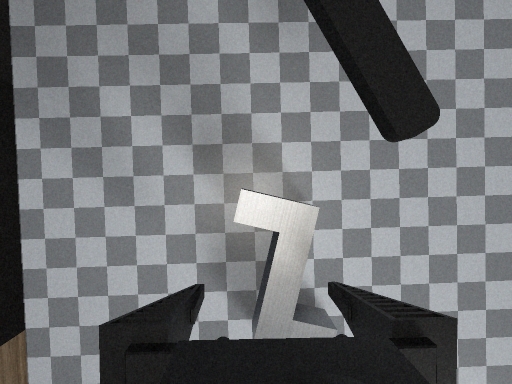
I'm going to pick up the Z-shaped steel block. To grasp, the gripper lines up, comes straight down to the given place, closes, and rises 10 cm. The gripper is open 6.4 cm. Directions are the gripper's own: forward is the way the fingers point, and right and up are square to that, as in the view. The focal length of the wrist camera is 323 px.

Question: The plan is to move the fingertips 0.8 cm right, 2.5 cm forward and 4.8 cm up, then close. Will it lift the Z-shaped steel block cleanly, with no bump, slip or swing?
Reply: No.

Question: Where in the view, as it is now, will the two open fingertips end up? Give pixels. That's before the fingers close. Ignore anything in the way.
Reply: [223, 196] and [331, 195]

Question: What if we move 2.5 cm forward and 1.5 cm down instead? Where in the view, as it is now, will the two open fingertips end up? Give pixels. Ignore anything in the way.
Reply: [210, 301] and [317, 299]

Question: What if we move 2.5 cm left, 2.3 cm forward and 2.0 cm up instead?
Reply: [166, 244] and [276, 243]

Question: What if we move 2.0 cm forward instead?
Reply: [209, 278] and [319, 277]
